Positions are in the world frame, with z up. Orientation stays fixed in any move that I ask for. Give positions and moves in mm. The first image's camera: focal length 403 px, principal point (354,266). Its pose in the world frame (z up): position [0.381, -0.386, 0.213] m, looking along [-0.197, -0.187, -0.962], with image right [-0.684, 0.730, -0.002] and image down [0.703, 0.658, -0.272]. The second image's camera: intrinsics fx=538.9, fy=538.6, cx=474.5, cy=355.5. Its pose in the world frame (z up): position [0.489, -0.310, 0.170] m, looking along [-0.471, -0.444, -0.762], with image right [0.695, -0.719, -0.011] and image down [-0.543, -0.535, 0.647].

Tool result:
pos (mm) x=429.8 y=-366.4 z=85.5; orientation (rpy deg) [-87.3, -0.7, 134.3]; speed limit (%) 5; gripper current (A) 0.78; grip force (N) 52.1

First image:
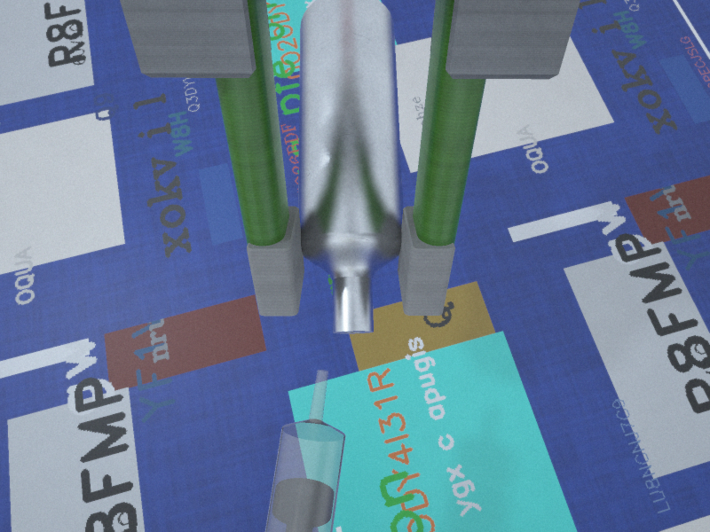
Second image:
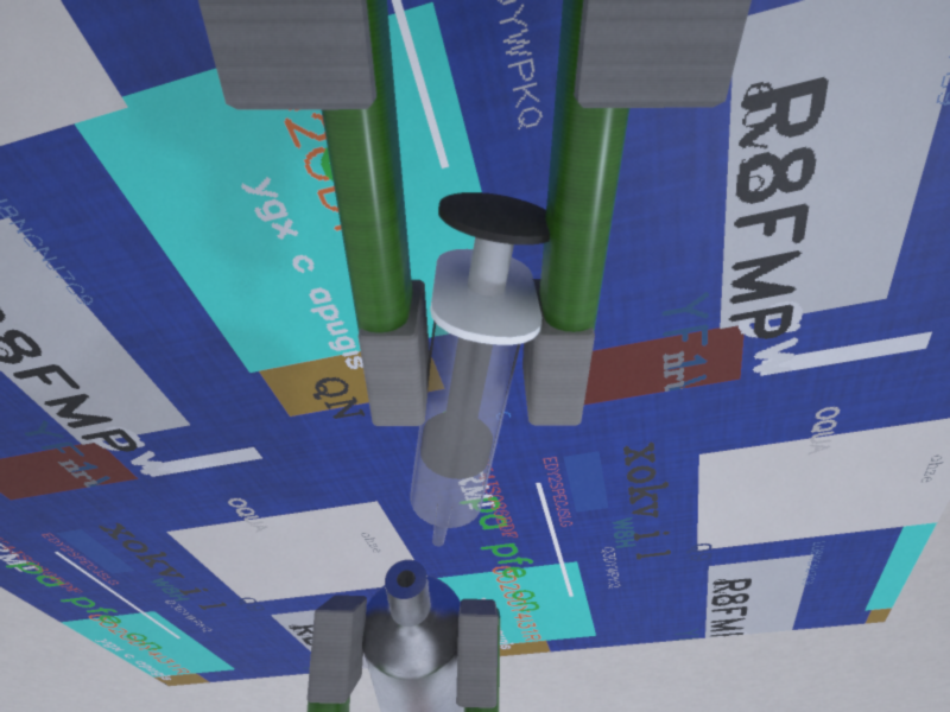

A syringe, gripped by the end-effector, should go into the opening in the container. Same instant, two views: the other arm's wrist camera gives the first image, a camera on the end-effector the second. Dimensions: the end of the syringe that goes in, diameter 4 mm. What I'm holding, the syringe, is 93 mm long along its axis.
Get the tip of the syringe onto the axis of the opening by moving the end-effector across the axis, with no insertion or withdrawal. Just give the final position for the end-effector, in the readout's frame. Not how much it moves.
x=423.6 y=-359.7 z=90.4
